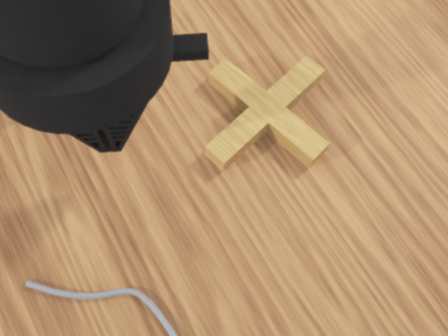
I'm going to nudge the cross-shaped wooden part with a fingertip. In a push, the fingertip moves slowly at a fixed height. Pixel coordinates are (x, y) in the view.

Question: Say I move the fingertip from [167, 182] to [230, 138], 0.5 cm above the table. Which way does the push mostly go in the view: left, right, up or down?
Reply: right

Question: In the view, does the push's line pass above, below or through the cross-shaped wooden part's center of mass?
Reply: Through it

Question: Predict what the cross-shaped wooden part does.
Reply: It slides along with almost no turn.
